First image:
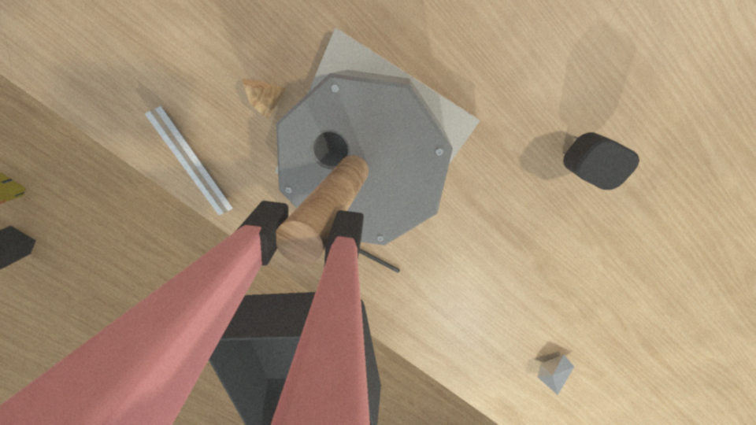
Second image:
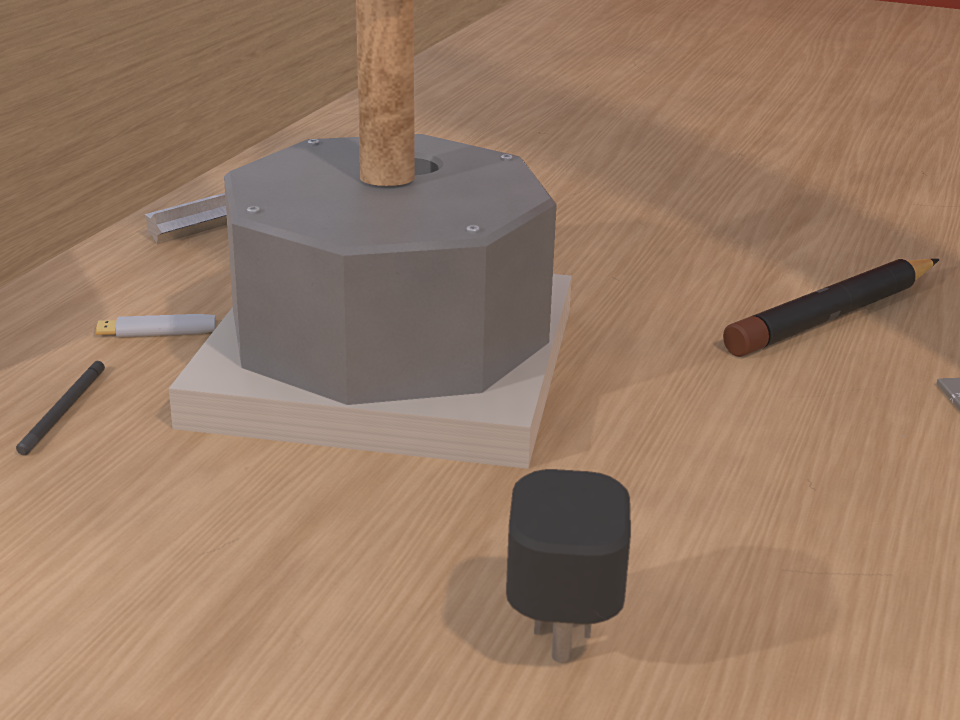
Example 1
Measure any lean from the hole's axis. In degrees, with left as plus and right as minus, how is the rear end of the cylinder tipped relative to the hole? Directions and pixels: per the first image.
+4.0°

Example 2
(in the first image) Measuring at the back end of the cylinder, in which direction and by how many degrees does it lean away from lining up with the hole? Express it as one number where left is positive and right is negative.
+4.0°

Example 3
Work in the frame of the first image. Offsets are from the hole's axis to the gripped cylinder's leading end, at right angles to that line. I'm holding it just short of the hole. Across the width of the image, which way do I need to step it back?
To the left.

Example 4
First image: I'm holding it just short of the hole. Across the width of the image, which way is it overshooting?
To the right.

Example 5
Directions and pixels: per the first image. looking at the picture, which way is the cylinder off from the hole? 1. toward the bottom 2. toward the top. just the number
1

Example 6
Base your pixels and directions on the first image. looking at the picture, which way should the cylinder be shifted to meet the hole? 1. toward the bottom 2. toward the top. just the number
2

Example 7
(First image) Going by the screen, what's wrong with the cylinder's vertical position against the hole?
It's low
